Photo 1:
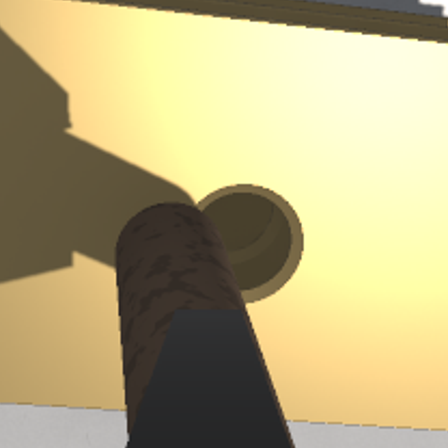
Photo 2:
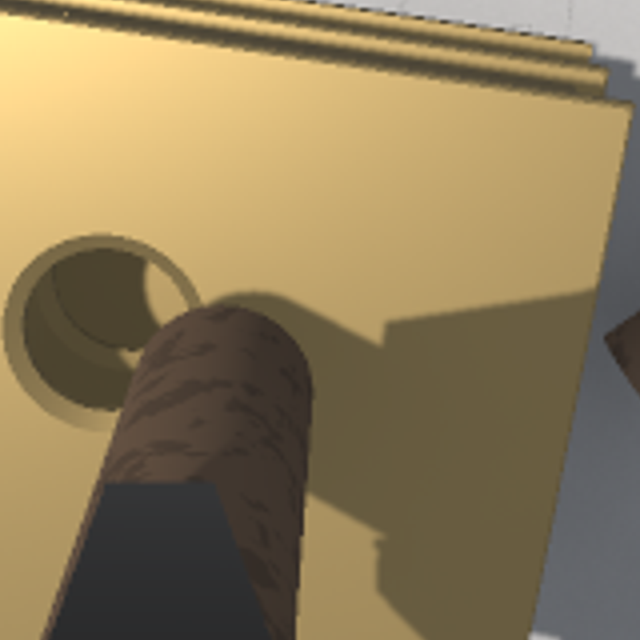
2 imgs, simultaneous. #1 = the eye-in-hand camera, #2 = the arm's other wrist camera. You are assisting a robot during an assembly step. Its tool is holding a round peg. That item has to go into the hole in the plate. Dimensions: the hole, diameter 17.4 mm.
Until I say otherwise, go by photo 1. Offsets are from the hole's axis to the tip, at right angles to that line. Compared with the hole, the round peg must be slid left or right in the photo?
Right
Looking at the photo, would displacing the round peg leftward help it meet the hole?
No
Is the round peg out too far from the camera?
No
